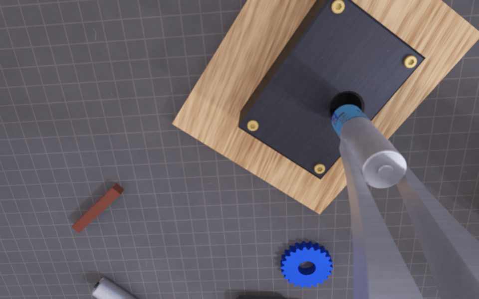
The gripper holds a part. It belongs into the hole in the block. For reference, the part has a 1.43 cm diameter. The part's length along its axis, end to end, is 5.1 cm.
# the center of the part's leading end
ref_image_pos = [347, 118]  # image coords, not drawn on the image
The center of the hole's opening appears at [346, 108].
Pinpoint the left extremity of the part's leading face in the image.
[331, 118]
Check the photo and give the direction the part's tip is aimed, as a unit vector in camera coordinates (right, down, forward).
[0.04, -0.42, 0.91]
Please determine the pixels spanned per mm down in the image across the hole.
2.0
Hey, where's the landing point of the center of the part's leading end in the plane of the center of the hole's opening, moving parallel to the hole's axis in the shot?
[342, 113]
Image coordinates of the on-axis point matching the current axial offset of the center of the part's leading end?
[351, 114]
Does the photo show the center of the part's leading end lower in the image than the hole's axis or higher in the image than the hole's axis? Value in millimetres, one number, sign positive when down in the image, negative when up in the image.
+2.4
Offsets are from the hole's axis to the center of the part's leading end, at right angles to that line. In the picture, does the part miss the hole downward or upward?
It misses downward in the picture.
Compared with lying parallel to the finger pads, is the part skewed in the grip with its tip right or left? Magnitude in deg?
0°
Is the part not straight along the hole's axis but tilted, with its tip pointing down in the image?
No
